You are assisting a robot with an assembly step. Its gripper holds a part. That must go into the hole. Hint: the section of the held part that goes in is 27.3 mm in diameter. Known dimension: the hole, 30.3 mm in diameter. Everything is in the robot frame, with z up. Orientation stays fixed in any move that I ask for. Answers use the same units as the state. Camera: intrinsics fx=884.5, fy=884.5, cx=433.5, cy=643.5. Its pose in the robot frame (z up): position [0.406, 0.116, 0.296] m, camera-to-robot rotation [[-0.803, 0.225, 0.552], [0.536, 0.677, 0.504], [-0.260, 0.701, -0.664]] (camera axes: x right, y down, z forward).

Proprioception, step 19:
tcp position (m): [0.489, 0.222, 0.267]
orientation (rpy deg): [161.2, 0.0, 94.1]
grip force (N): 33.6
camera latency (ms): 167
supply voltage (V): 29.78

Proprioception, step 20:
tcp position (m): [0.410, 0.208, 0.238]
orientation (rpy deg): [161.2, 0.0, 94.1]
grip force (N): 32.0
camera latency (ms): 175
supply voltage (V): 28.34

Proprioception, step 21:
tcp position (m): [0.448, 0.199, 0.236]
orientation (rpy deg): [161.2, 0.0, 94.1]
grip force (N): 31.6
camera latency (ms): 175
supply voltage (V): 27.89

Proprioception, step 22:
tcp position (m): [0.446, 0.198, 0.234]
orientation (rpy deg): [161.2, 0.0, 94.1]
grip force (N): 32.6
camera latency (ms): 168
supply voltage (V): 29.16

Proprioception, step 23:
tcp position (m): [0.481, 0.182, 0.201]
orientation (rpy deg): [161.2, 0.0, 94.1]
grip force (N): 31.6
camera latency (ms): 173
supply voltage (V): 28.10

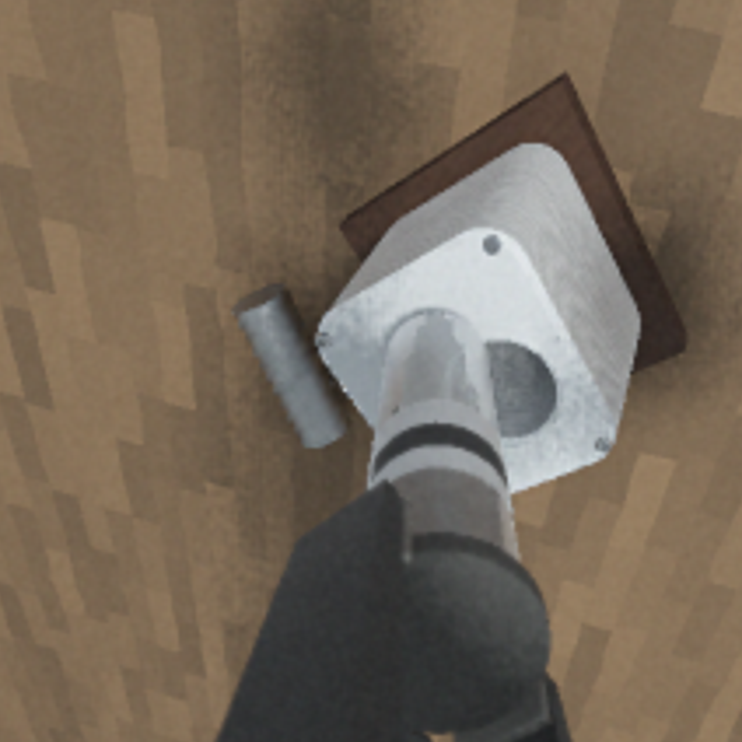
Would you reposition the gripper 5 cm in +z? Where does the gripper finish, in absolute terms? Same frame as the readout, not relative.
[0.481, 0.182, 0.251]

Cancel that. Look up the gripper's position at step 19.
[0.489, 0.222, 0.267]

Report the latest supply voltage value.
28.10 V
